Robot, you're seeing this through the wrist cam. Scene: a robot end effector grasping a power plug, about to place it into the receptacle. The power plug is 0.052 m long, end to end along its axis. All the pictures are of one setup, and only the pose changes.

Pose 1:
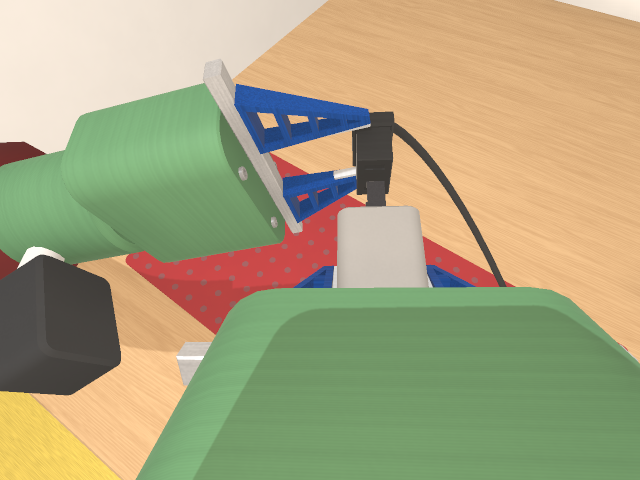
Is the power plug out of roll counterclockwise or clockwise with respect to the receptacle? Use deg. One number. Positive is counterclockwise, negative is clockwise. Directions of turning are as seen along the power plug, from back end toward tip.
0.0
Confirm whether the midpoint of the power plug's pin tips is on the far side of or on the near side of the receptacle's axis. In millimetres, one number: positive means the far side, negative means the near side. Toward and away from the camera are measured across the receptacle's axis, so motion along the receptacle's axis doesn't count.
0.0
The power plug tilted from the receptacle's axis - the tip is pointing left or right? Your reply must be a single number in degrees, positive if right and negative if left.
0.0
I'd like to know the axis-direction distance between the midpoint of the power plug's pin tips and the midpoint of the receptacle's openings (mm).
6.8

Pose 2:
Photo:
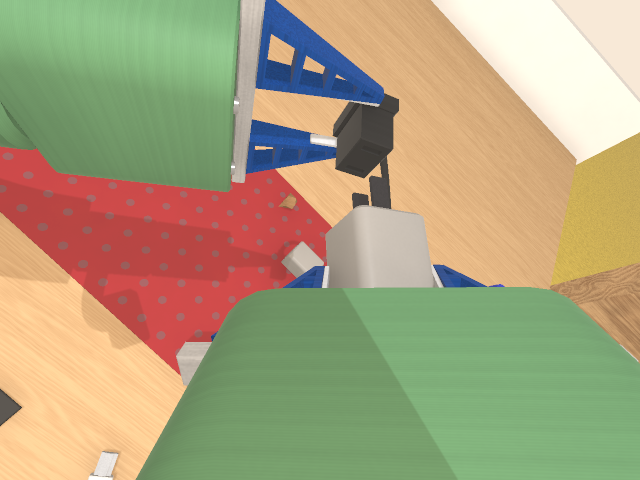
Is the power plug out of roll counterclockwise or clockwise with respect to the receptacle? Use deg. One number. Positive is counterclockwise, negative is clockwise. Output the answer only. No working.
-0.3
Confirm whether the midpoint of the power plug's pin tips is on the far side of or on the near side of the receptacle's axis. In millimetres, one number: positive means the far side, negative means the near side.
1.8
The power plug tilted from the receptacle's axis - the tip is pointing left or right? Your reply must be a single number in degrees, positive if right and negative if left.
-6.5
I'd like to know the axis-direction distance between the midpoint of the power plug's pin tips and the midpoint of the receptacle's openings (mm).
10.0

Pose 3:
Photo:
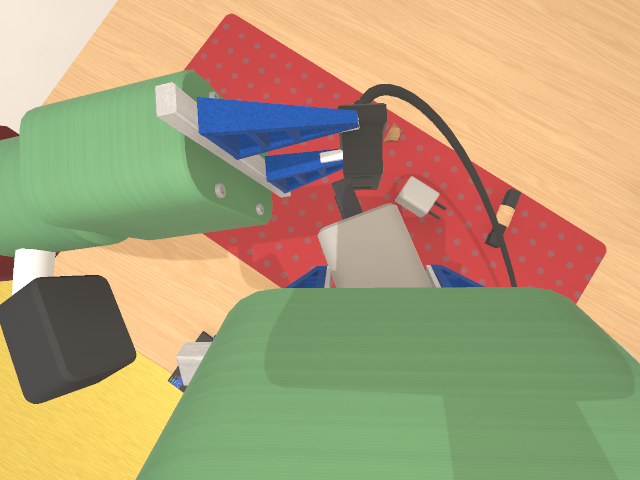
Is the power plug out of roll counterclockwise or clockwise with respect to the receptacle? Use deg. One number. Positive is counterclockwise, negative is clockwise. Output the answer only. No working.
0.0
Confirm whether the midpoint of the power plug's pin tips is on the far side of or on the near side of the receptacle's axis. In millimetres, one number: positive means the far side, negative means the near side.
-1.4
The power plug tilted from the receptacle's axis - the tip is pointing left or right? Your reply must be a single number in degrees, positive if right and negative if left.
-20.0
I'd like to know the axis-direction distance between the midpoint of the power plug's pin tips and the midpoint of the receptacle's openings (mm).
1.9

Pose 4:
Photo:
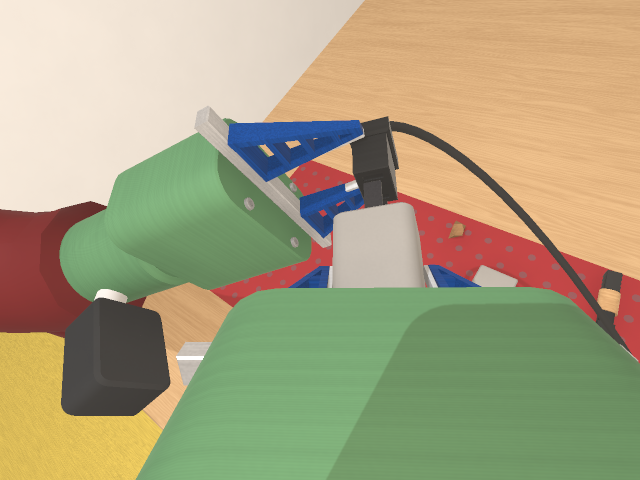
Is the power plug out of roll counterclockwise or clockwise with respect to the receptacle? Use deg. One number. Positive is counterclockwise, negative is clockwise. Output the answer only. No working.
0.0
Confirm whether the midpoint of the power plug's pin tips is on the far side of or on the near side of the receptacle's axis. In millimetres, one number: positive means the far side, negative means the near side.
0.3
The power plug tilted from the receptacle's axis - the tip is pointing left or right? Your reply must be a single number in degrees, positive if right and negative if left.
0.0
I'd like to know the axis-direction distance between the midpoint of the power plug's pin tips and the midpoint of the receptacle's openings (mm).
2.0

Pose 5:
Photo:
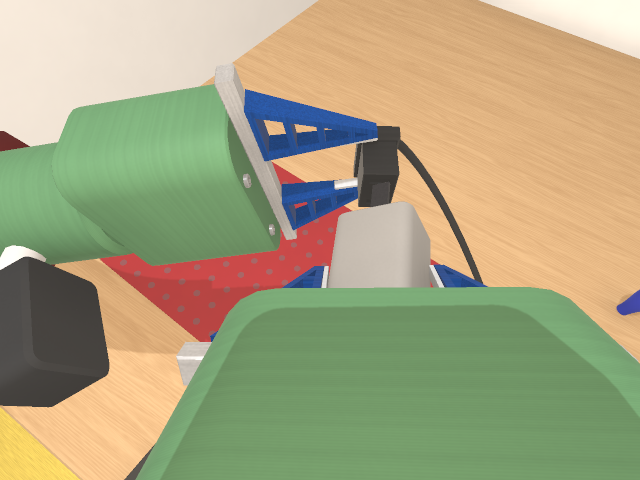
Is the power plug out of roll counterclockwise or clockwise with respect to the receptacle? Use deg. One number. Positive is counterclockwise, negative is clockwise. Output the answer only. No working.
29.4
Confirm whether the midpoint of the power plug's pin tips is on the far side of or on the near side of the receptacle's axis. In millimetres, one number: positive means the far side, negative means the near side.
-1.2
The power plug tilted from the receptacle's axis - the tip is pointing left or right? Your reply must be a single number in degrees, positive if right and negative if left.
6.5
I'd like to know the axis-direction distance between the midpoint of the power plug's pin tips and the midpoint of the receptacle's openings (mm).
2.6

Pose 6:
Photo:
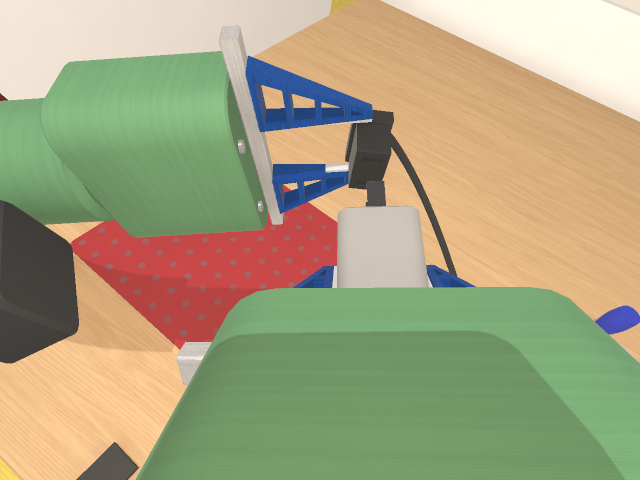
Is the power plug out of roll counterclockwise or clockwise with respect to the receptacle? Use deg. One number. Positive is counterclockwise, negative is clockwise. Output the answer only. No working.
9.6
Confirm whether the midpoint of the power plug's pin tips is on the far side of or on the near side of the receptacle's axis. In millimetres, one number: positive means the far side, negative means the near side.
-0.3
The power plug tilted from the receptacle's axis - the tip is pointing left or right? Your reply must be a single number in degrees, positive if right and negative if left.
-1.0
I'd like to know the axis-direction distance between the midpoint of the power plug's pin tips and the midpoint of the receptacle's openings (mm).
11.0
